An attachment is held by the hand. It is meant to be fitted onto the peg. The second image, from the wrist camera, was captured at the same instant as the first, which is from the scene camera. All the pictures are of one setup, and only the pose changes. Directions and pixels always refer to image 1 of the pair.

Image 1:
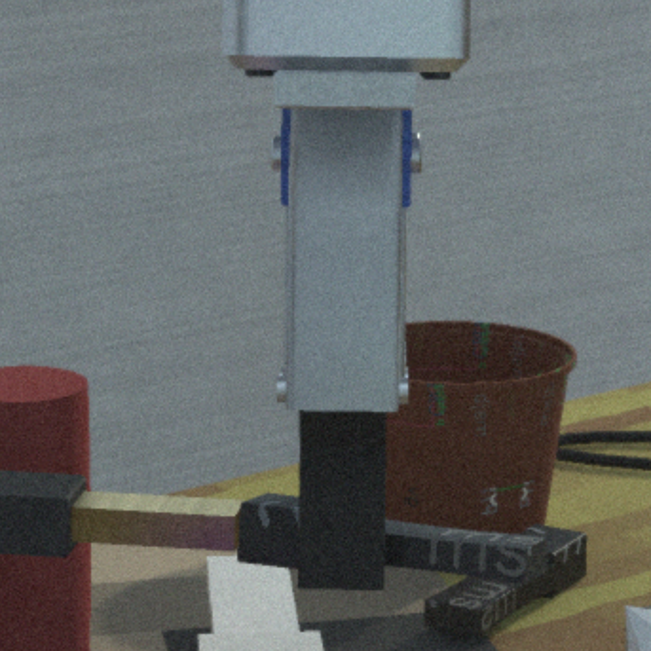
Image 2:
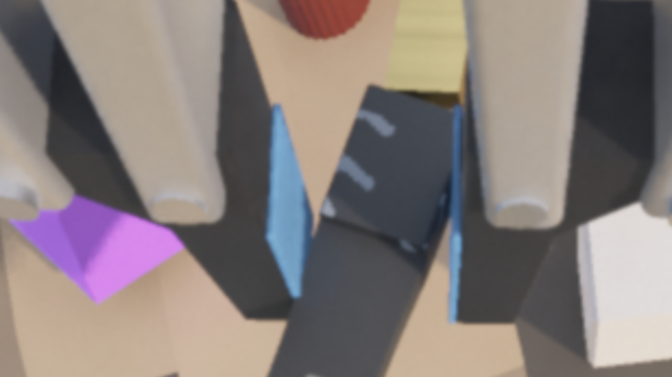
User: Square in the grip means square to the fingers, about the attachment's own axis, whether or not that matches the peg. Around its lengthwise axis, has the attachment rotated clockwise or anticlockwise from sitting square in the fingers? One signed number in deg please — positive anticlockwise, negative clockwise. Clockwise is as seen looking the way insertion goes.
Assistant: 0
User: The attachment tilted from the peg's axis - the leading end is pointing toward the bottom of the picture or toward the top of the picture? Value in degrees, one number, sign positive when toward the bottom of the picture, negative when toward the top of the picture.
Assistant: -3
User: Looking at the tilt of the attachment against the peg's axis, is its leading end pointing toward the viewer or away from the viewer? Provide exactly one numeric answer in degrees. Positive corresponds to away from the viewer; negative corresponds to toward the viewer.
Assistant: +10

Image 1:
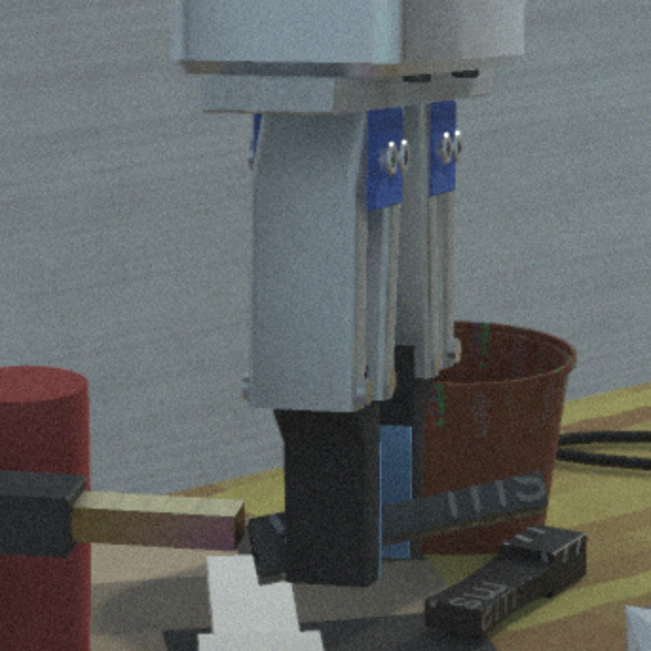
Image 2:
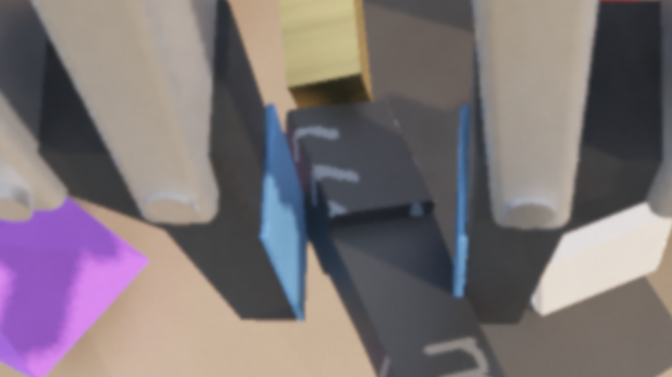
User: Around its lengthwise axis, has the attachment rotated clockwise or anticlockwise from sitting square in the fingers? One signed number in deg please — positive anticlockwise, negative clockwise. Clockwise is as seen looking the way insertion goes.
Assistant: -14
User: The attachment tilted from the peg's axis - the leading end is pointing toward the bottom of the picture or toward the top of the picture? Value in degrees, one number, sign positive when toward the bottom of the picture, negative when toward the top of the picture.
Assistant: +15
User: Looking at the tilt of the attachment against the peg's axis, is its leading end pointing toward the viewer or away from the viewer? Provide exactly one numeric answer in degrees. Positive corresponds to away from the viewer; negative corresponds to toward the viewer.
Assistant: -14

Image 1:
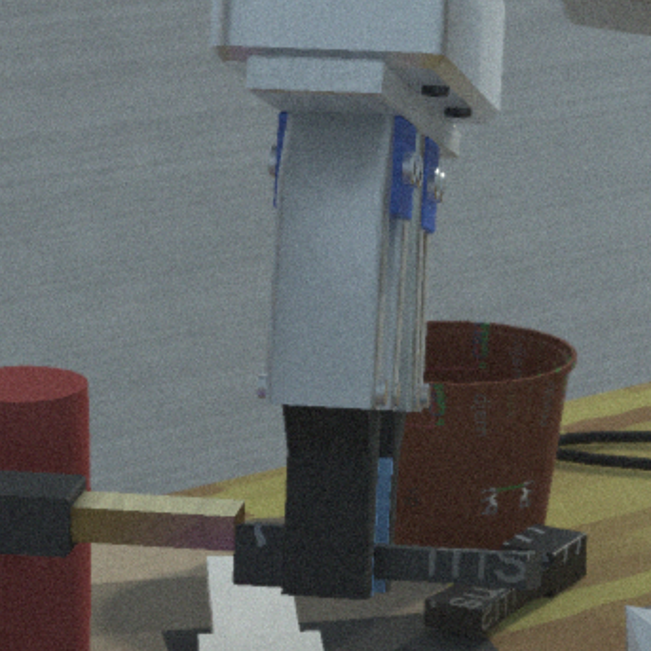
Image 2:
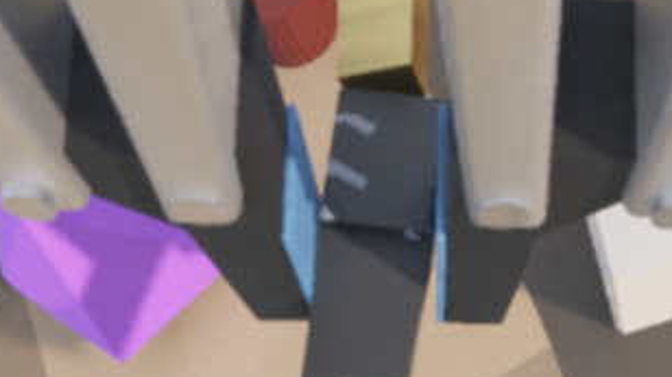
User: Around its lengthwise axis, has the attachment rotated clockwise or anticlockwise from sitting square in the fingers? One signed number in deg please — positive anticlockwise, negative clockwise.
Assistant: 0
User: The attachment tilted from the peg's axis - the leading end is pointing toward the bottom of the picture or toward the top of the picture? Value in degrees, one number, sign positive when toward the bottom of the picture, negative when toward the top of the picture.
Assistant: 0
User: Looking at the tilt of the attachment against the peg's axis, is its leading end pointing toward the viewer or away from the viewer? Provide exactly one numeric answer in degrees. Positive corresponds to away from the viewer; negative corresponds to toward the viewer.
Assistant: +7
